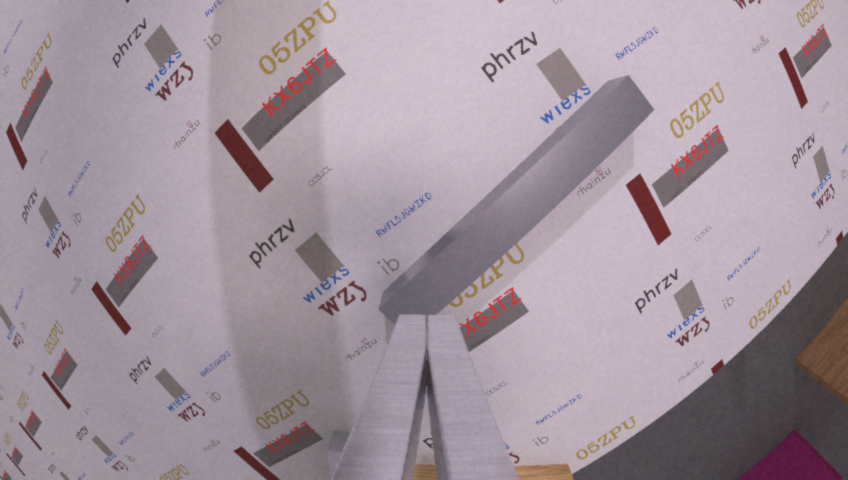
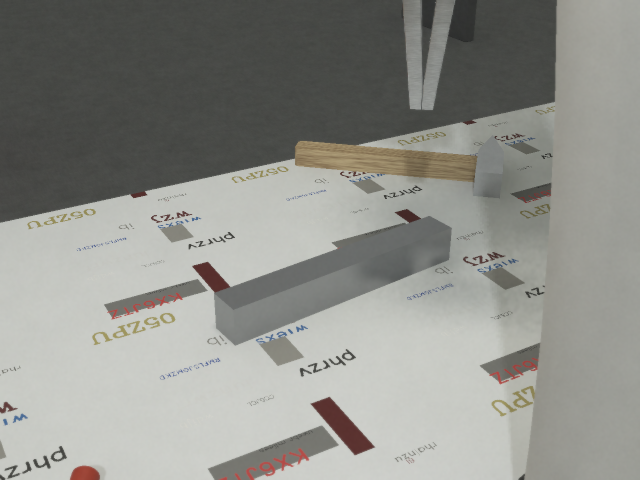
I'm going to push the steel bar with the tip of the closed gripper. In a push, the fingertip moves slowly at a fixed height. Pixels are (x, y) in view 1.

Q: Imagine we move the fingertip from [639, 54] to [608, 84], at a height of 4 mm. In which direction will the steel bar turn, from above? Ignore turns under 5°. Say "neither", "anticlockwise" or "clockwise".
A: neither
